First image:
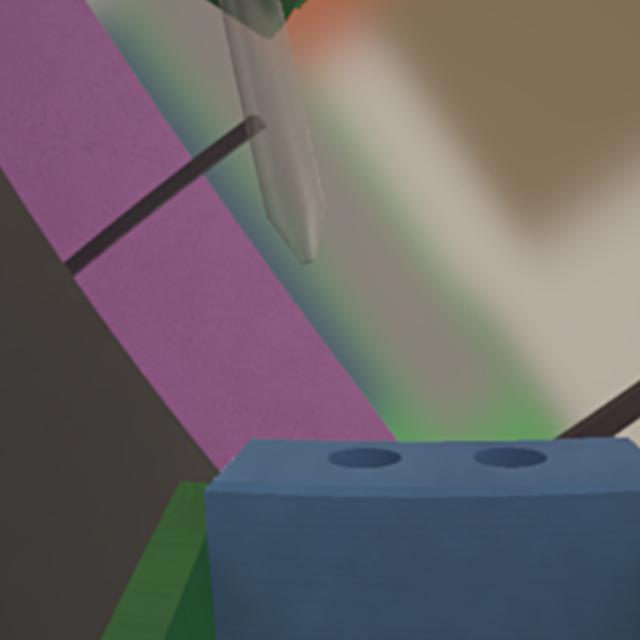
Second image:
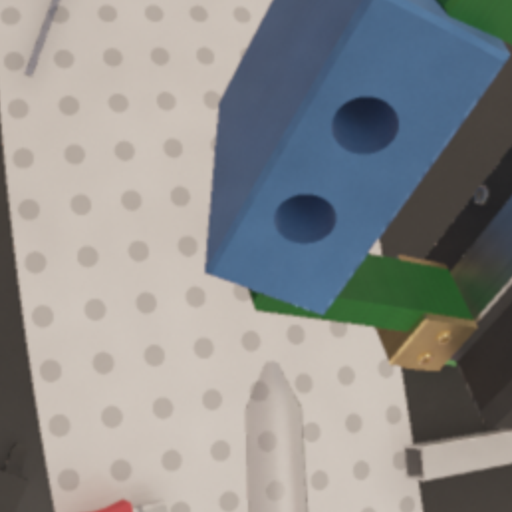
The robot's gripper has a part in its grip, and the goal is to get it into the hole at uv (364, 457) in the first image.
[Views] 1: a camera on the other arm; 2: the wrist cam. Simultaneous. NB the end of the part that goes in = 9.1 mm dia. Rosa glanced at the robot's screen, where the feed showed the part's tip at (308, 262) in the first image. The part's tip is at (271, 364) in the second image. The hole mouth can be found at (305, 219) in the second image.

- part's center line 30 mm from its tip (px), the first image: (264, 72)
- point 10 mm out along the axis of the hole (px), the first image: (363, 394)
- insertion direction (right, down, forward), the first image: [0.00, 1.00, 0.02]
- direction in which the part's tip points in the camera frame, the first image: [0.21, 0.96, 0.16]
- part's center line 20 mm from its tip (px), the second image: (276, 480)
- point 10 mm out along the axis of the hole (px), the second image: (307, 254)
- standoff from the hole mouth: 30.0 mm
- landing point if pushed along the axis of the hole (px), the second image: (270, 247)
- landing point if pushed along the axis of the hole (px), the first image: (311, 451)

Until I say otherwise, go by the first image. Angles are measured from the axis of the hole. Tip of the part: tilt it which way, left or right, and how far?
13° to the left

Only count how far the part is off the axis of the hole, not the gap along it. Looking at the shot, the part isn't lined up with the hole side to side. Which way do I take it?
Right

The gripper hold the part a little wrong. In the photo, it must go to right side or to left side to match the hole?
Right side

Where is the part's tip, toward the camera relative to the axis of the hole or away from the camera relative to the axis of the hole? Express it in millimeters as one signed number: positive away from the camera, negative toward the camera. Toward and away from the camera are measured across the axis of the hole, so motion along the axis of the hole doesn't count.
+4.0

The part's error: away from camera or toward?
Away from the camera.

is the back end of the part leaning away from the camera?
no

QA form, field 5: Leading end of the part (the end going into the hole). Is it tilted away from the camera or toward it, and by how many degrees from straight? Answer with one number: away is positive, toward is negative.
7°
